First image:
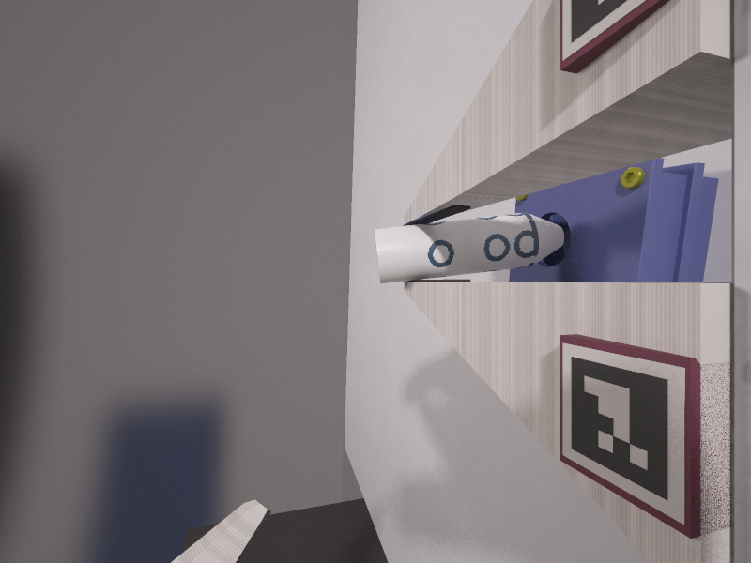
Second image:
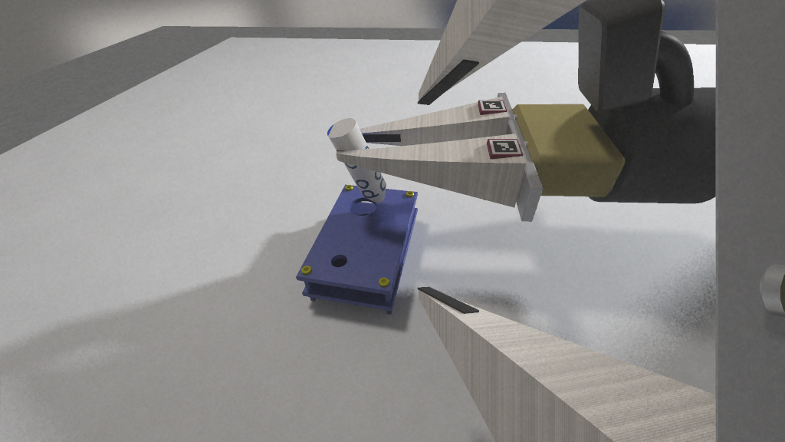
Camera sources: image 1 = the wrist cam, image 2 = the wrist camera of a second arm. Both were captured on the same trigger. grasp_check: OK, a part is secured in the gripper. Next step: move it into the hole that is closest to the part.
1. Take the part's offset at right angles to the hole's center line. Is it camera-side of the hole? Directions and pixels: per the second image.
Yes.
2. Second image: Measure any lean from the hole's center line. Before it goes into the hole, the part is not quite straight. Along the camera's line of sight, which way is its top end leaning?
Toward the camera
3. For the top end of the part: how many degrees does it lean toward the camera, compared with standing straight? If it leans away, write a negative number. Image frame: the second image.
+3°
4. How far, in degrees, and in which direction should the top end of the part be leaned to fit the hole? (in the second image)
17° to the right
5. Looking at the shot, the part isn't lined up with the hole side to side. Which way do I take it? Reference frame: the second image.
Left
